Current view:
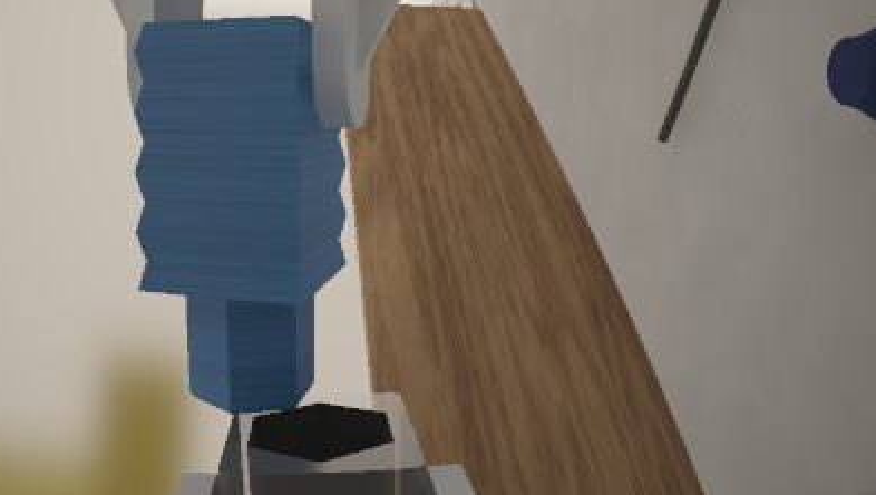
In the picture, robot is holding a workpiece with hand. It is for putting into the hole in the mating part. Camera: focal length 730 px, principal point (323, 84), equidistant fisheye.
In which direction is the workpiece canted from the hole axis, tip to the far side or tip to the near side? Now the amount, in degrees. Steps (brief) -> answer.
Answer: If it were straight, the workpiece would be seen about 71° from end-on
It's seen about 68° from end-on
Its rear end leans 71 - 68 = 3° to the near side, so its tip points to the far side
Answer: far side, 3°

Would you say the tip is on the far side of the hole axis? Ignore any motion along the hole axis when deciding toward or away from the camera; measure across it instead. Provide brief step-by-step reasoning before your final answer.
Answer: Tip at (253, 392), hole at (320, 429)
Gap along the axis ≈ 2.4 mm
Pushed straight in, it lands at (254, 405)
Its miss has a component of 25.9 px to the far side
Scale that way ≈ 2.37 px/mm
Offset = 25.9 / 2.37 = 10.9 mm
Answer: yes

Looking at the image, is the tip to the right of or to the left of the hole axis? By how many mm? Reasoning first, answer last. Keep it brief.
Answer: Tip at (253, 392), hole at (320, 429)
Gap along the axis ≈ 2.4 mm
Pushed straight in, it lands at (254, 405)
Its miss has a component of 65.0 px left
Scale that way ≈ 6.69 px/mm
Offset = 65.0 / 6.69 = 9.7 mm
Answer: left, 9.7 mm

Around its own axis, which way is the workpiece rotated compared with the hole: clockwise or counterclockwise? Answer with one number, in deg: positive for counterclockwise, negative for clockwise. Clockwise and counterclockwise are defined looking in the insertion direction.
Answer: -15

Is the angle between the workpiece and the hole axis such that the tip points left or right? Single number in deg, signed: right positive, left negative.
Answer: -1

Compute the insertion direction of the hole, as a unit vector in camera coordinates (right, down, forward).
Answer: [0.03, 1.00, -0.08]

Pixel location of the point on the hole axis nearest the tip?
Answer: (319, 414)

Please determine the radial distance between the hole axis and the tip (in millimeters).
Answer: 14.6 mm
